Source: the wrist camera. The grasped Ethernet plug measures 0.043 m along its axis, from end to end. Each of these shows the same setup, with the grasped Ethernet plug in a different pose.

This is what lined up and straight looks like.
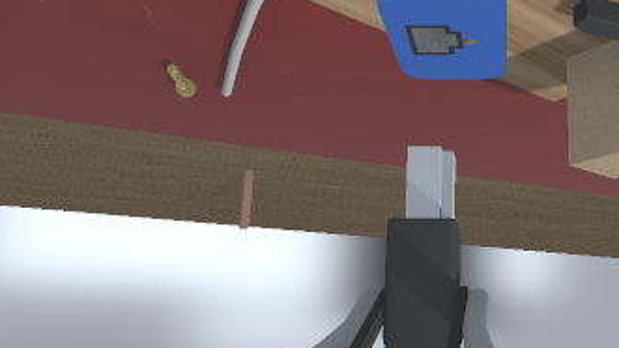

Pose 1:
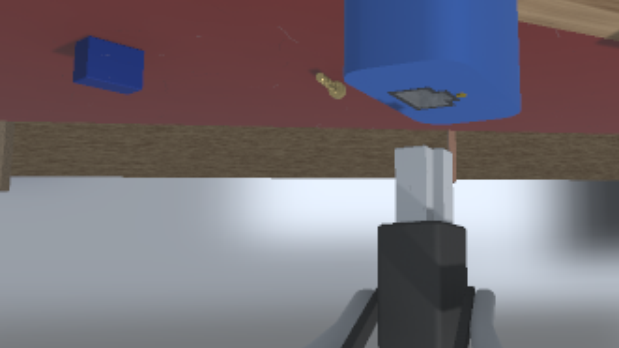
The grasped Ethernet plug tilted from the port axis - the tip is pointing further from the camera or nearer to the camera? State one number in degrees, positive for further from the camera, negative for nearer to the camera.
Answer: 0

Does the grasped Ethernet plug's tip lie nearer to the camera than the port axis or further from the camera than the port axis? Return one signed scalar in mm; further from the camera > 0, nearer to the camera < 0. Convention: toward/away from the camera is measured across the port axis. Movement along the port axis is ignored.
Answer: -0.1
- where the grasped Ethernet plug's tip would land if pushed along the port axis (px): (422, 99)

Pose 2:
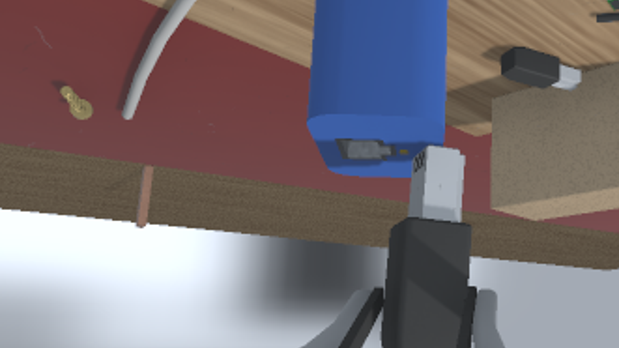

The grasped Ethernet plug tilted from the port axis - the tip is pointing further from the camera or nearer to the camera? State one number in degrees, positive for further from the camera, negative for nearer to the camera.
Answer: -2
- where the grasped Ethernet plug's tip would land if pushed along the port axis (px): (435, 151)

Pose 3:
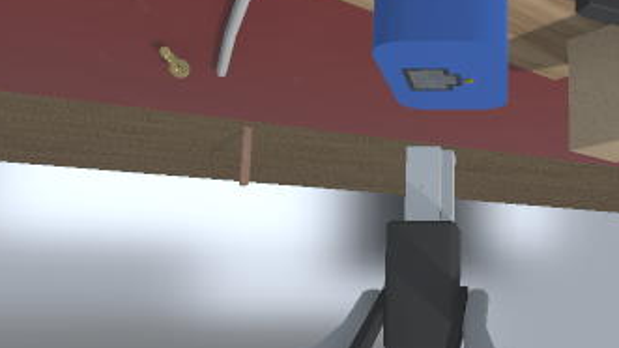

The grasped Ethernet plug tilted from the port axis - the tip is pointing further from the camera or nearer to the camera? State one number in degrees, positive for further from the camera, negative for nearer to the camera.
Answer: 0

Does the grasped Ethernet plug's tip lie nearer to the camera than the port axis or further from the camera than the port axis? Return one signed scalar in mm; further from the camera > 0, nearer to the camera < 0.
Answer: -0.1
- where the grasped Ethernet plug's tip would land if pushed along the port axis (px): (428, 80)

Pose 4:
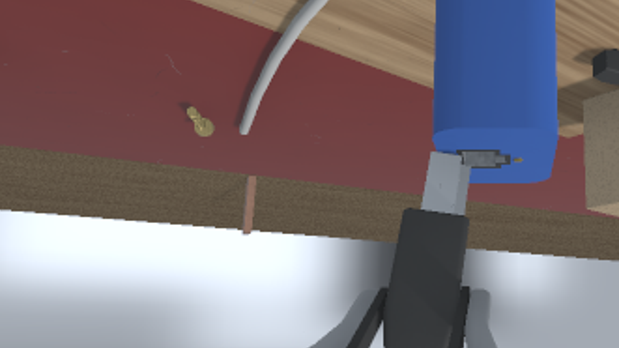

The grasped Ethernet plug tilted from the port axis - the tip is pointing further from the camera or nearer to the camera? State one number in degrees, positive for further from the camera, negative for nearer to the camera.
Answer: 17

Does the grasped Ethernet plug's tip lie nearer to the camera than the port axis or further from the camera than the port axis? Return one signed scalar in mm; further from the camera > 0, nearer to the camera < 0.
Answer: -0.5
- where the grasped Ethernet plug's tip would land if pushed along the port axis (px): (445, 158)

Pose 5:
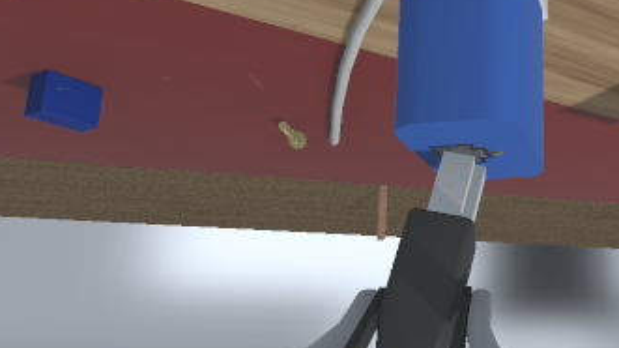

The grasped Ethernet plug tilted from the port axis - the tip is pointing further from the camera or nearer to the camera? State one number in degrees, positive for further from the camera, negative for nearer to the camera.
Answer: 14

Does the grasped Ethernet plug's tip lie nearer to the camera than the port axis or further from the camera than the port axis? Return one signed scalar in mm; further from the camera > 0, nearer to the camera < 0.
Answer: 1.8
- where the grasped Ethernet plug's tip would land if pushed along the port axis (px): (460, 157)

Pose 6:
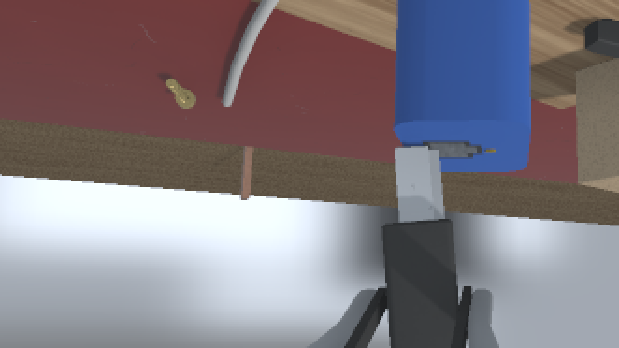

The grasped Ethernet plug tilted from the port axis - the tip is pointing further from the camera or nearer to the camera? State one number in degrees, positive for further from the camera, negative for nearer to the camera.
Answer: -1
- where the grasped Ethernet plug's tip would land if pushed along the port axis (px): (411, 149)

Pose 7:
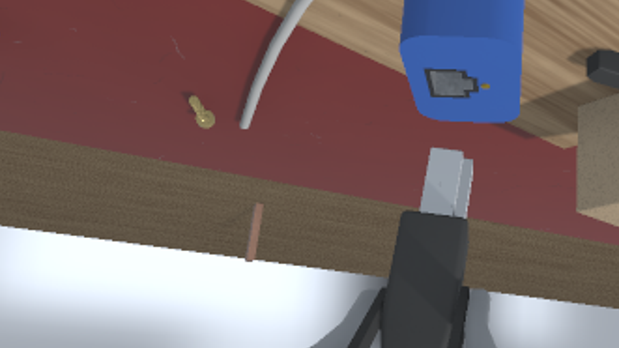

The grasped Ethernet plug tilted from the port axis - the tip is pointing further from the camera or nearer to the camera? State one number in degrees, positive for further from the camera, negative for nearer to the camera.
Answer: 5

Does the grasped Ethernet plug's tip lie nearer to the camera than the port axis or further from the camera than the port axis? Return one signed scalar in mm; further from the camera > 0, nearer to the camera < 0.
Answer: -3.3
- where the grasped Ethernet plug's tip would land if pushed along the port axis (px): (454, 78)
